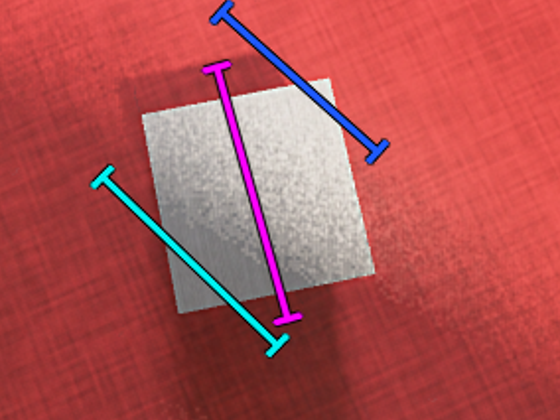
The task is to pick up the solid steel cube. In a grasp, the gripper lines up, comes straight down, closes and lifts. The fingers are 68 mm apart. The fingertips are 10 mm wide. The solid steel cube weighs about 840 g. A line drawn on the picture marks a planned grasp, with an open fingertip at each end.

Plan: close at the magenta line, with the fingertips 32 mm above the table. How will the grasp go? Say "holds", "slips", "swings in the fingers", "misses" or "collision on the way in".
holds
